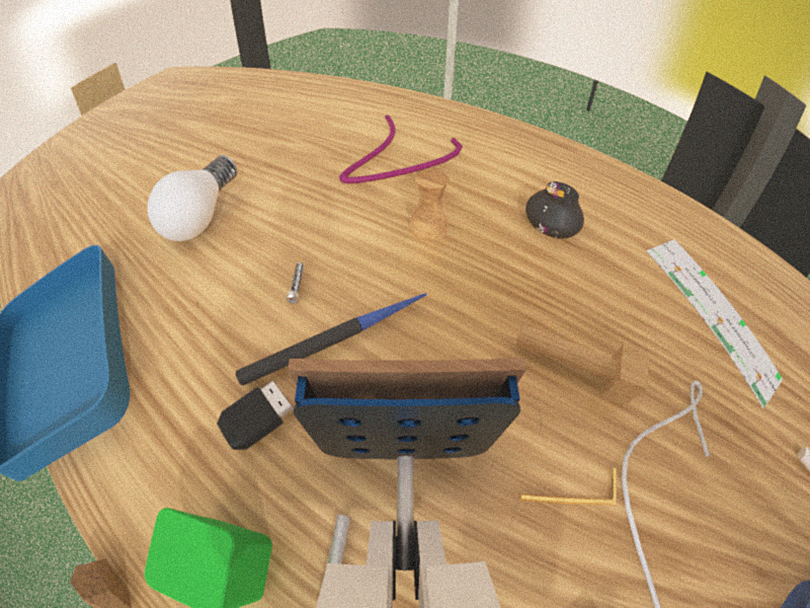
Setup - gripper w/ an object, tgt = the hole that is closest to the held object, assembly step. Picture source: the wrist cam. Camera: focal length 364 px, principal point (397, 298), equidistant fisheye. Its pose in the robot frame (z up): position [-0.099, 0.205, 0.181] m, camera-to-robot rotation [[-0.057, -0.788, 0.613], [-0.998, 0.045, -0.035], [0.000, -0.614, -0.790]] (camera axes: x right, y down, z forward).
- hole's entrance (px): (407, 438)
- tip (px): (405, 457)
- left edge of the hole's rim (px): (397, 438)
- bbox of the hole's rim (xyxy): [397, 436, 417, 441]
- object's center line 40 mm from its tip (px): (404, 554)
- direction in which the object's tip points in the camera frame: [0.02, -0.82, 0.58]
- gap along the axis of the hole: 6.6 mm
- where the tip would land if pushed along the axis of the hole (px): (405, 442)
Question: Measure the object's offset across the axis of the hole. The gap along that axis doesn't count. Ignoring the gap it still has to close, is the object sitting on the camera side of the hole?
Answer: No
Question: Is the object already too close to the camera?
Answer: No
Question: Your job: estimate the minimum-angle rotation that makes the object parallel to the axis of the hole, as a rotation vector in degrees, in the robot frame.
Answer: [0, 3, 1]
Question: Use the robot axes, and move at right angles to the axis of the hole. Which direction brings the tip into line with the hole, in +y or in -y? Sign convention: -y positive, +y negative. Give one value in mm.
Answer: 0.6
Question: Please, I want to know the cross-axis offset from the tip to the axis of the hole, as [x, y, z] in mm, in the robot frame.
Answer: [0.0, -0.6, 5.7]
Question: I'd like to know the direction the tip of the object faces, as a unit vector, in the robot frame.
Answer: [1.00, -0.07, 0.05]
